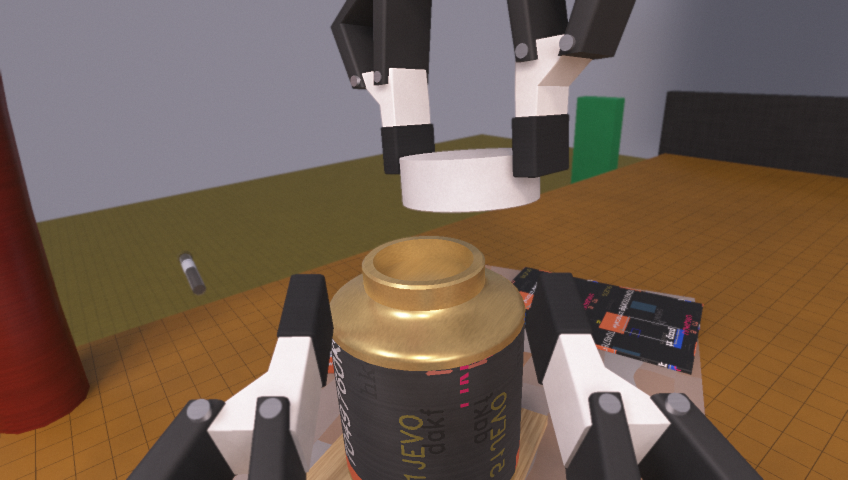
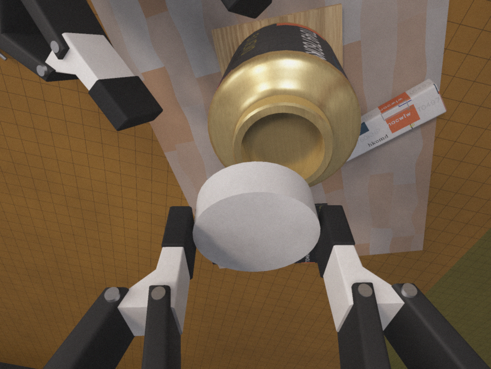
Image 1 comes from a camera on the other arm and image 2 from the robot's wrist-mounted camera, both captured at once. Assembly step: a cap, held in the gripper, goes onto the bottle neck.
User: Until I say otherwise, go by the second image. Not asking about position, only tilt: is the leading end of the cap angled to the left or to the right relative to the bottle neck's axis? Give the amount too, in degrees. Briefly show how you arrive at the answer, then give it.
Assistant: Leading end at (254,206)
10 mm back along its center line: (255,222)
If it were straight, that would be at (253,220)
The difference has a component of 2.5 px to the right
At about 2.16 px/mm, that's 2.5 / 2.16 = 1.2 mm
Its back end leans asin(1.2 / 10) = 7° that way, so its leading end points to the left
Answer: 7 degrees left
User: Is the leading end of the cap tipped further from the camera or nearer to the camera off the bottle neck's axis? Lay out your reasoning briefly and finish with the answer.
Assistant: Leading end at (254,206)
10 mm back along its center line: (255,222)
If it were straight, that would be at (253,220)
The difference has a component of 1.5 px further from the camera
At about 1.57 px/mm, that's 1.5 / 1.57 = 1.0 mm
Its back end leans asin(1.0 / 10) = 6° that way, so its leading end points nearer to the camera
Answer: Nearer
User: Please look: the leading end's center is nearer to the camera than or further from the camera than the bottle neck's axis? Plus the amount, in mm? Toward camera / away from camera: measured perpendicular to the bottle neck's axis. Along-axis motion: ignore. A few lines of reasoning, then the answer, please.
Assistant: The second image: leading end at (254,206), bottle neck at (282,151)
The first image: leading end at (470,199), bottle neck at (423,257)
Let g be the gap along the axis, d the offset away from the second image's camera, and s the offset to the right in the second image
s ≈ -12.0 mm
In the second image it looks 26.2 mm out along the axis: 0.51 g + 0.86 d + 0.06 s = 26.2
In the first image it looks 23.2 mm out along the axis: 0.91 g + 0.31 d + 0.28 s = 23.2
Solving: g = 23.2 mm, d = 17.5 mm
Answer: 17.5 mm further
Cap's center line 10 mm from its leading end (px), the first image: (469,175)
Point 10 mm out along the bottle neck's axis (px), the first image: (422,236)
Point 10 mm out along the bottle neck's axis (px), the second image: (282,162)
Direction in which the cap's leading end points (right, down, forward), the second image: [-0.02, -0.67, 0.74]
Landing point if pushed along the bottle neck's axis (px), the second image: (257,178)
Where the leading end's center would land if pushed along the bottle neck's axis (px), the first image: (470,250)
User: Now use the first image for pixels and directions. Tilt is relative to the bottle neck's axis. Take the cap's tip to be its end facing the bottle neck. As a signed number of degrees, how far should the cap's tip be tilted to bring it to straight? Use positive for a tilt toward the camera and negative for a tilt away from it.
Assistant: -9°
